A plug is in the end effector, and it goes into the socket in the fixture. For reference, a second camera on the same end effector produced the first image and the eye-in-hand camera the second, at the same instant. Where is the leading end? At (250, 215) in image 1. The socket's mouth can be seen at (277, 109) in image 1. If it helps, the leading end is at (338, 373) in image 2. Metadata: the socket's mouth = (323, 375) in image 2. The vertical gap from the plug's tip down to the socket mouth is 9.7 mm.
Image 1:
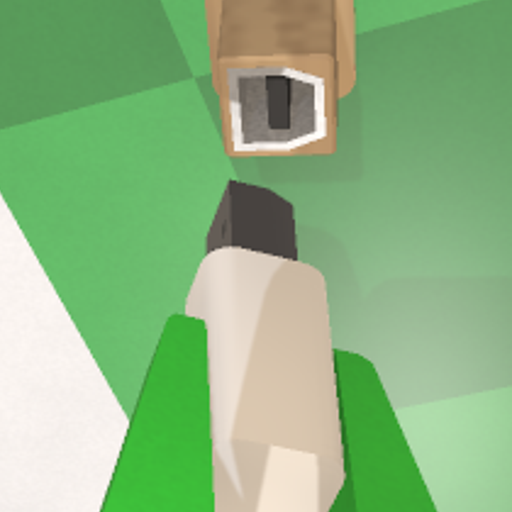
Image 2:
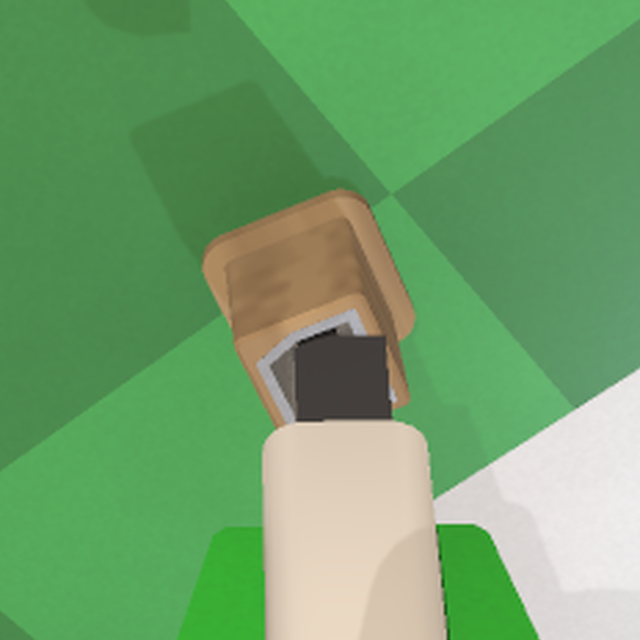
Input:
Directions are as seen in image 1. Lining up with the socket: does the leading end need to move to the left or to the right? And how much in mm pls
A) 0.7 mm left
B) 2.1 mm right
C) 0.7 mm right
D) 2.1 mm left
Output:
B
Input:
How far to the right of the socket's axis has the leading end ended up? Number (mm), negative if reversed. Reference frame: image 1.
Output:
-2.1
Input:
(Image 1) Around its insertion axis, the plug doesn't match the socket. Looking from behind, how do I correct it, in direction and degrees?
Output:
Counter-clockwise by 22°
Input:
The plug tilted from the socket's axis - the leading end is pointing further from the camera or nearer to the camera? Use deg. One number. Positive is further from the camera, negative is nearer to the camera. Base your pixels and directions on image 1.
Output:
2
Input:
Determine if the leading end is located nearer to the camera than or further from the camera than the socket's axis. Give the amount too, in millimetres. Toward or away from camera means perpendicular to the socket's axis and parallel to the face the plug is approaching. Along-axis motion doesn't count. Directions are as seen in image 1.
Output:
Further, 6.5 mm
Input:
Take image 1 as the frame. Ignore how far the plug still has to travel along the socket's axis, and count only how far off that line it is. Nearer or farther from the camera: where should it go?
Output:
nearer
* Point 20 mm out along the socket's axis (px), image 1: (270, 233)
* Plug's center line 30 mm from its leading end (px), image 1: (262, 419)
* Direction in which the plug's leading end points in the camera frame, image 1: [-0.02, -0.70, 0.71]
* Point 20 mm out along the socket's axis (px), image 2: (347, 518)
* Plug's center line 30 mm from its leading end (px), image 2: (353, 633)
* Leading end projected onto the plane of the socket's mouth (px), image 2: (327, 308)
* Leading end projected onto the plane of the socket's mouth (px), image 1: (254, 157)
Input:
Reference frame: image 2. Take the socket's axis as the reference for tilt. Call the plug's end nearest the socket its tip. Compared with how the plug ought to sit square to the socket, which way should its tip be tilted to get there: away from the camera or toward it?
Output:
Away from the camera
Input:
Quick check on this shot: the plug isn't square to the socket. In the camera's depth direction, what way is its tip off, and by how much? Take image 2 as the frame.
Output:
Toward the camera, 3°
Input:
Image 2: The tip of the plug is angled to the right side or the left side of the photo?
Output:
It is angled to the right side.
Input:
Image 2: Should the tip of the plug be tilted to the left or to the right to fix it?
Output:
The tip should be tilted to the left.
